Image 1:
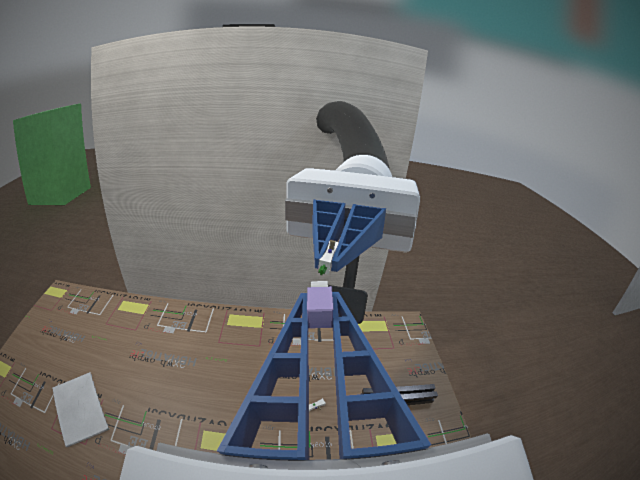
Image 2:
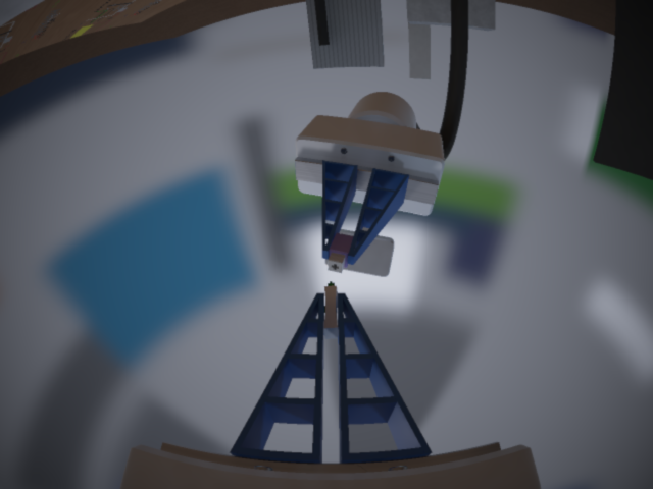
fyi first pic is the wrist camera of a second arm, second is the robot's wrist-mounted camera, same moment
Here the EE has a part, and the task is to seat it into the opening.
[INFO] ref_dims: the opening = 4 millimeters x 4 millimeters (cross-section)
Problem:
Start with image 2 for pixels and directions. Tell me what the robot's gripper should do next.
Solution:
Tilt the part's rear end 14.5 degrees to the left and 4.5 degrees away from the viewer, pivoting on its tip. Turn it 9.1 degrees clockwise, as seen from its rear end. Move the part 1.4 mm to the left and 0.8 mm toward the viewer. Then guide it straight in.
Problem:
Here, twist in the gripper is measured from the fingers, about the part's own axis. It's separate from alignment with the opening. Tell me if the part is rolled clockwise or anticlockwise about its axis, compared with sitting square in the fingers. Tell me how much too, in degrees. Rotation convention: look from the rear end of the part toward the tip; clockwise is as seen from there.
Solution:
Can't tell exactly from this view: somewhere between 9.0 degrees clockwise and 31.0 degrees anticlockwise. I'd look again from closer, or from another side.
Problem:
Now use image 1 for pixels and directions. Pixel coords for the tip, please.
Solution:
(321, 272)
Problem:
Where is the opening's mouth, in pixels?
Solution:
(319, 287)
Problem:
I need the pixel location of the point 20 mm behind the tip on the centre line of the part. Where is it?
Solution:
(329, 255)
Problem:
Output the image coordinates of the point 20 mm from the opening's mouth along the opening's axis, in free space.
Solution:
(318, 266)
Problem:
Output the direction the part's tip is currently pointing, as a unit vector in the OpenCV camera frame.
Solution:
[-0.25, 0.41, -0.88]
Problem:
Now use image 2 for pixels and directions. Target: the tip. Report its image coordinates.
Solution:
(331, 283)
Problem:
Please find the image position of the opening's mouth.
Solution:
(334, 266)
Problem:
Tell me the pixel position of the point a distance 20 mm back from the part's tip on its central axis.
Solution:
(331, 313)
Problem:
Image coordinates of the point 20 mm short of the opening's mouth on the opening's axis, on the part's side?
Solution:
(324, 293)
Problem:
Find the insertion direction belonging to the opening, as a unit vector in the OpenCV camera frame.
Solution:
[0.27, -0.57, 0.77]
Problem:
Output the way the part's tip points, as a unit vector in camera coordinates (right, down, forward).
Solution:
[0.01, -0.59, 0.81]
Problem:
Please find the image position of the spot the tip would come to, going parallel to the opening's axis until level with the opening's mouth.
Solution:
(336, 269)
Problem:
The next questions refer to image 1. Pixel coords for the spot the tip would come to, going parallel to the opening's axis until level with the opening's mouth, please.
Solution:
(321, 285)
